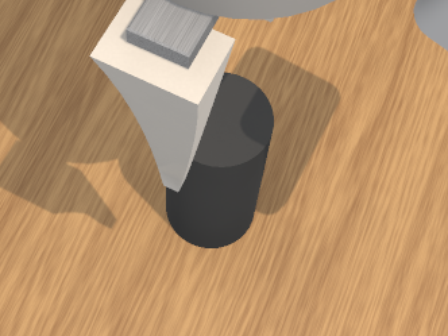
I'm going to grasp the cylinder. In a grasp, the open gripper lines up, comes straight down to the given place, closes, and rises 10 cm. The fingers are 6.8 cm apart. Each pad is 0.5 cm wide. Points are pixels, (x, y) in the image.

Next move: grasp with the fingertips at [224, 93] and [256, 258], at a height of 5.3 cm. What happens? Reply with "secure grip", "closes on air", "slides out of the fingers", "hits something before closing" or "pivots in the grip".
secure grip
